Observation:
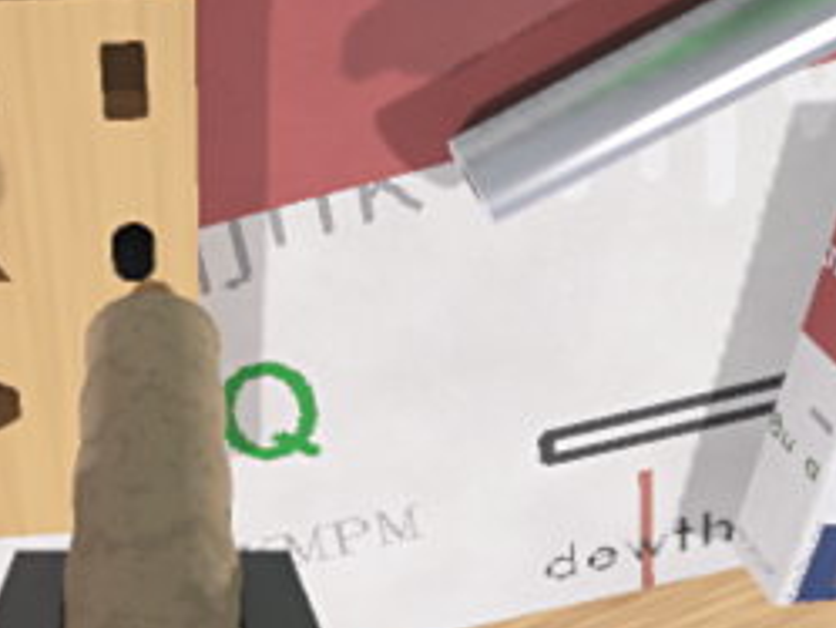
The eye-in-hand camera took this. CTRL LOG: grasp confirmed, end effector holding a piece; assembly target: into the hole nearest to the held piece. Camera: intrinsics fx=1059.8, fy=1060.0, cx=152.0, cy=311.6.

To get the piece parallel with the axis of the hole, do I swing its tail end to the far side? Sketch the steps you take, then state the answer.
Tip at (152, 309)
50 mm back along its center line: (152, 579)
If it were straight, that would be at (179, 564)
The difference has a component of 13.3 px to the far side
At about 6.82 px/mm, that's 13.3 / 6.82 = 2.0 mm
Its tail end leans asin(2.0 / 50) = 2° that way, so its tip points to the near side
=> no
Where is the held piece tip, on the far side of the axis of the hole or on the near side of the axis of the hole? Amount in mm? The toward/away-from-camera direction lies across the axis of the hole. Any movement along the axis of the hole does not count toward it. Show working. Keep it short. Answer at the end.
Tip at (152, 309), hole at (133, 252)
Gap along the axis ≈ 25.4 mm
Pushed straight in, it lands at (143, 227)
Its miss has a component of 24.6 px to the near side
Scale that way ≈ 5.33 px/mm
Offset = 24.6 / 5.33 = 4.6 mm
=> 4.6 mm to the near side
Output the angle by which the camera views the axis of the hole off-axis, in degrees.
29
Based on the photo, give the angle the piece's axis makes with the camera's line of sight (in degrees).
35
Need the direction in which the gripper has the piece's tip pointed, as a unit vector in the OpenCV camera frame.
[0.00, -0.57, 0.82]
